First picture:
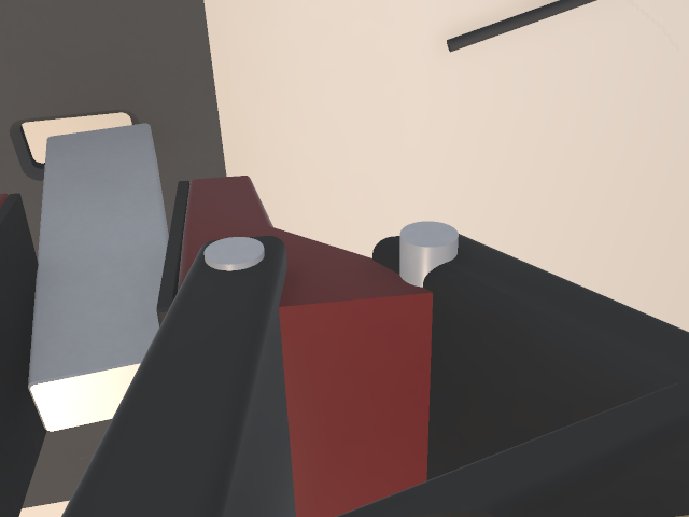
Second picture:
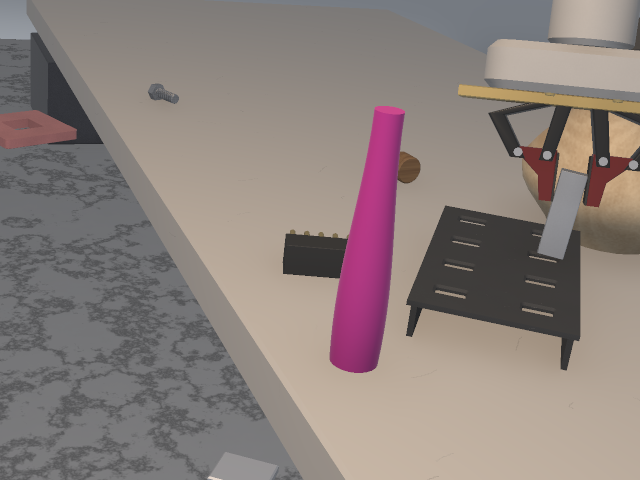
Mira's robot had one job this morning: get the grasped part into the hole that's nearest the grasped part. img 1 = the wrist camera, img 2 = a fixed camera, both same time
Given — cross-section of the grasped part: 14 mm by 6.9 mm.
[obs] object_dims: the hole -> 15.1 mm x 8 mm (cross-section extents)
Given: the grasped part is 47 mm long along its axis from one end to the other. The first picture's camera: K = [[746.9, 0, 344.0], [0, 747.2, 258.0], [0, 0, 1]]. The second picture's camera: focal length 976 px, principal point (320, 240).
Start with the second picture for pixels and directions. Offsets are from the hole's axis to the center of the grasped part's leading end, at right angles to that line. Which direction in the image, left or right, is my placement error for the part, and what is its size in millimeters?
Right, 3.3 mm
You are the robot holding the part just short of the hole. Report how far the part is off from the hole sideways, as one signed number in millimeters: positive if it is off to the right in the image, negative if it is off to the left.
+3.3 mm
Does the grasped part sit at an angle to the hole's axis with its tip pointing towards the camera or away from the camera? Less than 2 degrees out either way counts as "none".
Towards
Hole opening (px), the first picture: (80, 146)
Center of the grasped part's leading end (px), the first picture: (103, 150)
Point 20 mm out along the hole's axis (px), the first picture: (71, 236)
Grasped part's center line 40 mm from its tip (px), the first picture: (112, 341)
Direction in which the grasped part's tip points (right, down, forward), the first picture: [-0.27, -0.59, 0.76]
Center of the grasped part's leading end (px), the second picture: (550, 254)
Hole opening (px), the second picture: (543, 256)
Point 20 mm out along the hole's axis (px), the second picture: (550, 222)
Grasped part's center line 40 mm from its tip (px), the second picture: (570, 185)
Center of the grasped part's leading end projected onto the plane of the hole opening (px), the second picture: (549, 257)
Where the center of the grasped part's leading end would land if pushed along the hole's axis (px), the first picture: (104, 143)
